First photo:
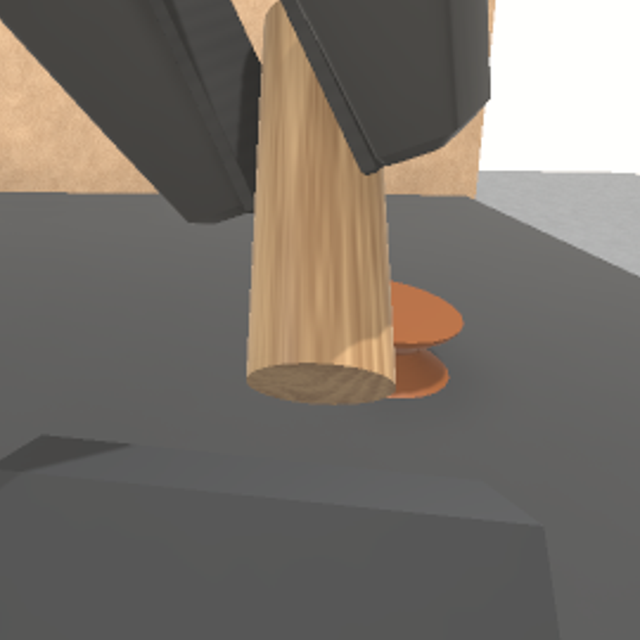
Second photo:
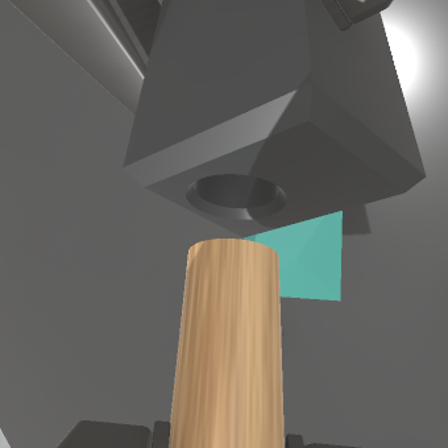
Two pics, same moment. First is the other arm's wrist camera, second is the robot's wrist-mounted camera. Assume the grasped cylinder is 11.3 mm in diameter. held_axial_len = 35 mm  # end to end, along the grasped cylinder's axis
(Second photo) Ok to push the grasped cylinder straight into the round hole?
Yes. It's lined up and straight, so guide it straight in.

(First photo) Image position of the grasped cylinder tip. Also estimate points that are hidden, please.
(320, 385)

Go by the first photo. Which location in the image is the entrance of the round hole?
(320, 491)

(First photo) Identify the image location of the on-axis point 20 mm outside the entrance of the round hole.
(320, 226)

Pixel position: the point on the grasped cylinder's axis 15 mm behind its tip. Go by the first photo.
(319, 203)

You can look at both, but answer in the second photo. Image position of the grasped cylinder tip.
(233, 256)

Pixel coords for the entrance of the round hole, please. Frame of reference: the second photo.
(235, 198)

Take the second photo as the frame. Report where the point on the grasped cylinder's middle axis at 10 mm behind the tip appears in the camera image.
(229, 359)

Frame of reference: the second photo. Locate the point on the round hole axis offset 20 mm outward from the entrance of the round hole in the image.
(228, 395)

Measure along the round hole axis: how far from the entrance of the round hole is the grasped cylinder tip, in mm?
7.1 mm

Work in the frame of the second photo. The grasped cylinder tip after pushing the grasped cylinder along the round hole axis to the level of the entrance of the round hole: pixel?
(235, 198)

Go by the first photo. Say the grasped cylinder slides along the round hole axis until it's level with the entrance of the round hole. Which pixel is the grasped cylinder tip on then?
(320, 491)

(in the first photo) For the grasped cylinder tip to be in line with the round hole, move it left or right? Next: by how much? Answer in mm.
0.0 mm
